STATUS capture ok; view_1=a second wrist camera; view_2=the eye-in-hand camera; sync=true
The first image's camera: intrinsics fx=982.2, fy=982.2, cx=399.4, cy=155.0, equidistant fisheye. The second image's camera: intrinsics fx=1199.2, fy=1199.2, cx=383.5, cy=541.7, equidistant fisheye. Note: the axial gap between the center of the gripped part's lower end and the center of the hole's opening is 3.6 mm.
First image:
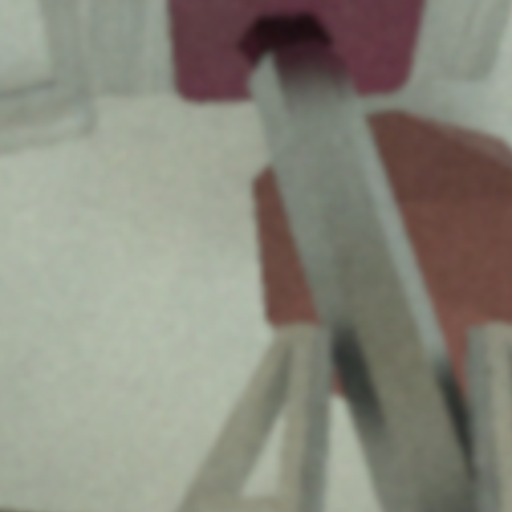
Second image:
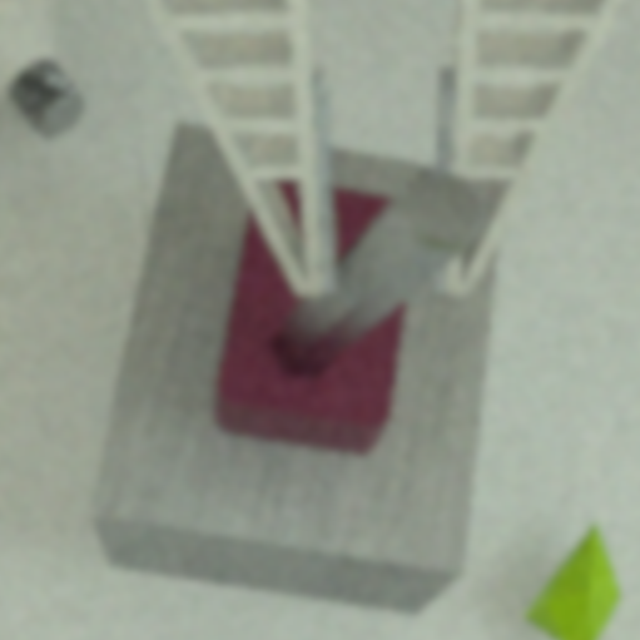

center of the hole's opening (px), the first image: (285, 43)
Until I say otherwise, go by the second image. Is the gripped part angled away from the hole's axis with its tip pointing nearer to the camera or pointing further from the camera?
further
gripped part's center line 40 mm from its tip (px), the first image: (422, 451)
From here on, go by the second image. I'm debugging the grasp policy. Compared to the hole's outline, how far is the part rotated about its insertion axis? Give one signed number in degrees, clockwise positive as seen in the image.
-7°
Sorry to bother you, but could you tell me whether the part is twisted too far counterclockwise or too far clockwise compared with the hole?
Counterclockwise
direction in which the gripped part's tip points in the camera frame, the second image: [-0.31, 0.08, 0.95]
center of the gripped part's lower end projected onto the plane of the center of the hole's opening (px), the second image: (308, 344)
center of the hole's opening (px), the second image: (303, 348)
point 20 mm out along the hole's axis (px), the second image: (317, 292)
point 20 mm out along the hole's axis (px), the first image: (304, 209)
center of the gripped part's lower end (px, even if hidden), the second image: (311, 334)
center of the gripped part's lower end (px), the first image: (294, 64)
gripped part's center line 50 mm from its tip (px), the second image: (431, 220)
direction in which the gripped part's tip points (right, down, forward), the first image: [-0.31, -0.85, 0.42]
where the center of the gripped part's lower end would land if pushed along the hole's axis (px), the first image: (291, 37)
